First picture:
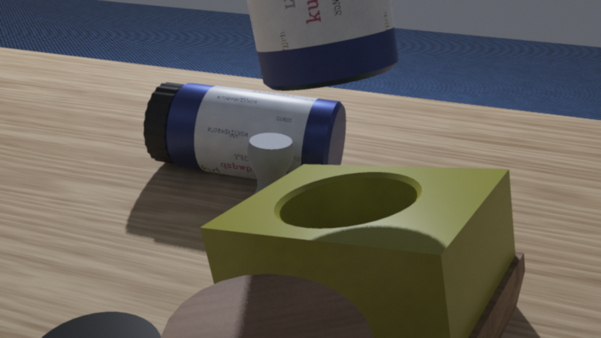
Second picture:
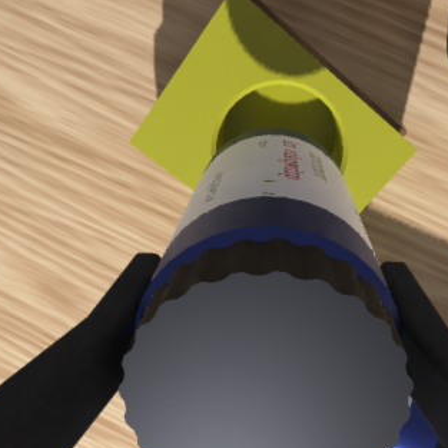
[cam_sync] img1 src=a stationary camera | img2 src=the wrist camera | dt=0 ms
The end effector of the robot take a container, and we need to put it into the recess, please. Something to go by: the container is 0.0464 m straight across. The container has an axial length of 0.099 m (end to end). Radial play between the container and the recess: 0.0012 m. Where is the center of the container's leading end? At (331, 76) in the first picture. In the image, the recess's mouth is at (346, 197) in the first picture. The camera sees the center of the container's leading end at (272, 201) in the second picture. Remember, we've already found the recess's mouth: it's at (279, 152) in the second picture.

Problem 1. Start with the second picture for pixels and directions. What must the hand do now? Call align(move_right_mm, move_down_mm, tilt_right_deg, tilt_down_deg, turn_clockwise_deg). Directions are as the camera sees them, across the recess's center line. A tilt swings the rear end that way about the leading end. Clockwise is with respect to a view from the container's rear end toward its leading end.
align(2.1, -6.1, 0, 0, 0)
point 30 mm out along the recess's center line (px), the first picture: (333, 114)
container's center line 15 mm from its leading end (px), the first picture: (324, 32)
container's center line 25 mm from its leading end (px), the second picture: (271, 229)
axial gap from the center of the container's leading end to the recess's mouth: 42.0 mm
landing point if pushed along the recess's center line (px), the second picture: (273, 168)
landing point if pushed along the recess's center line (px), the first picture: (349, 190)
